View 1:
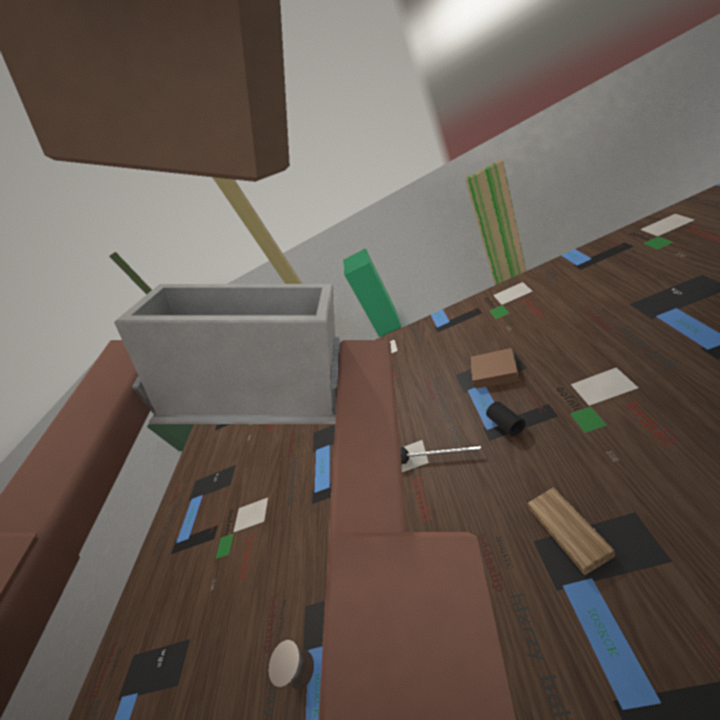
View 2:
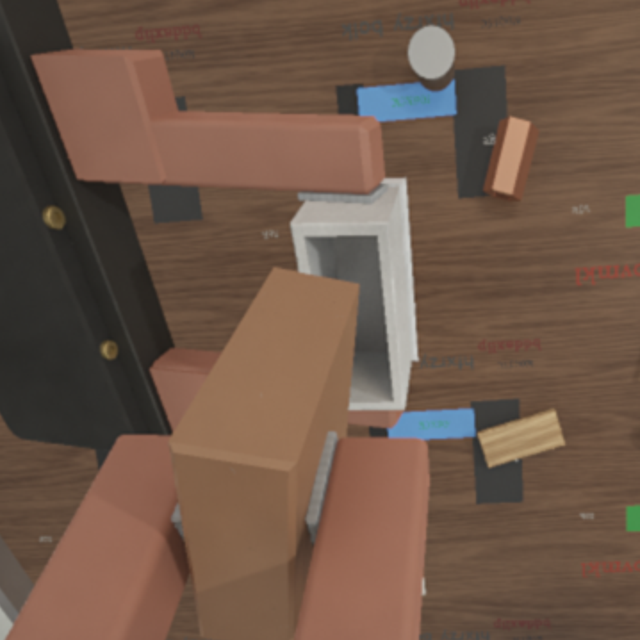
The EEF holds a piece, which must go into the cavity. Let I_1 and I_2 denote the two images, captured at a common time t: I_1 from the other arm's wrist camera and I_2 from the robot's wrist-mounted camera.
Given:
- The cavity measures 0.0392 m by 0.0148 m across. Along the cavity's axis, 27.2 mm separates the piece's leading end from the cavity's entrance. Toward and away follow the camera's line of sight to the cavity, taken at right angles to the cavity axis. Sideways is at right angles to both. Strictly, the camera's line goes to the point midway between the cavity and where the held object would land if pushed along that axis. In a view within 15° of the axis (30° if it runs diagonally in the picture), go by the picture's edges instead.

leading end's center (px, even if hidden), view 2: (314, 372)
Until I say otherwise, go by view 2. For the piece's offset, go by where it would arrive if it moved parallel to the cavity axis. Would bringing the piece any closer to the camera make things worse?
Yes
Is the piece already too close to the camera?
Yes
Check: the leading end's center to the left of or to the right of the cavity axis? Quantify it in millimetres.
4 mm left
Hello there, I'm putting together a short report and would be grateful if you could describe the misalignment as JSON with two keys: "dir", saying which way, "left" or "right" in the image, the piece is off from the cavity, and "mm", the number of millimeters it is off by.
{"dir": "left", "mm": 4}
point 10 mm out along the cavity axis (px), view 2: (346, 348)
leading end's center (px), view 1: (174, 165)
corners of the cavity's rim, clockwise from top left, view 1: (130, 315), (163, 287), (322, 287), (316, 315)
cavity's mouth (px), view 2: (353, 326)
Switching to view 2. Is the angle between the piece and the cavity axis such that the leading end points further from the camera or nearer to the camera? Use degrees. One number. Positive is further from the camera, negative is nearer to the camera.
-4
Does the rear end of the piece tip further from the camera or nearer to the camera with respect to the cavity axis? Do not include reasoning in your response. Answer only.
further
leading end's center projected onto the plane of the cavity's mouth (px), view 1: (211, 305)
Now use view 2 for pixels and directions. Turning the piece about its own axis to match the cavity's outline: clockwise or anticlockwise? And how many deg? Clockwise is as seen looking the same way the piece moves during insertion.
12° anticlockwise
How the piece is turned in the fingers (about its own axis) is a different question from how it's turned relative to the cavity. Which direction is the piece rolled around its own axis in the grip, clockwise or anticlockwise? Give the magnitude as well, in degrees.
11° clockwise
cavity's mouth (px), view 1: (234, 300)
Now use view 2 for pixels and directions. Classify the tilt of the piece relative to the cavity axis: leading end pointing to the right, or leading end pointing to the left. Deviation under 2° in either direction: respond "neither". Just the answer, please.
neither
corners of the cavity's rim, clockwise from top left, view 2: (303, 236), (377, 235), (394, 402), (332, 402)
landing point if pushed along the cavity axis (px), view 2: (337, 309)
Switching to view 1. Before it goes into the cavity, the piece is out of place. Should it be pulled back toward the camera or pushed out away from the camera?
Pushed out
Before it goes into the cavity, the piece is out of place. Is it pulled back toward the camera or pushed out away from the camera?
Pulled back
